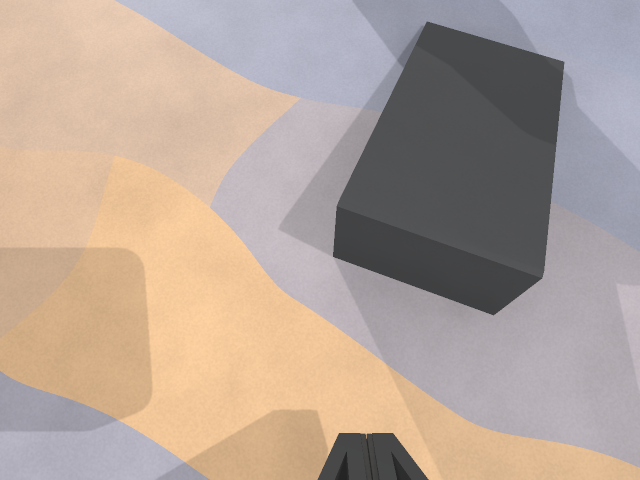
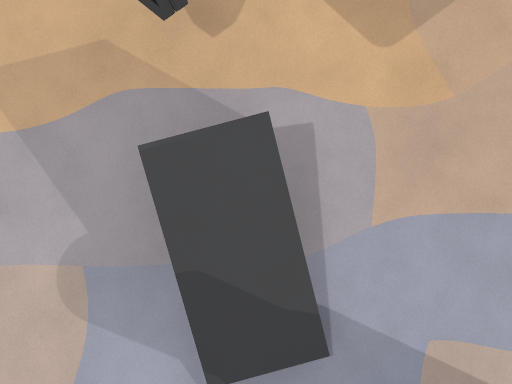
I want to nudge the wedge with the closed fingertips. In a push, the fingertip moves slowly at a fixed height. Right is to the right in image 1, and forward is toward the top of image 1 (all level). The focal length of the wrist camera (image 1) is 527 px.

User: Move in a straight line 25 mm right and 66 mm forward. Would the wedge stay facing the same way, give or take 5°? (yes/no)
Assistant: yes

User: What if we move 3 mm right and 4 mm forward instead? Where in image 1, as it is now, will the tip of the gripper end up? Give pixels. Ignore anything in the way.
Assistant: (378, 433)

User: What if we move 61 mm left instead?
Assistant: (80, 454)

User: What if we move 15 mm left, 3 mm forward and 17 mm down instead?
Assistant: (300, 440)

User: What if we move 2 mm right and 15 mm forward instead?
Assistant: (374, 384)
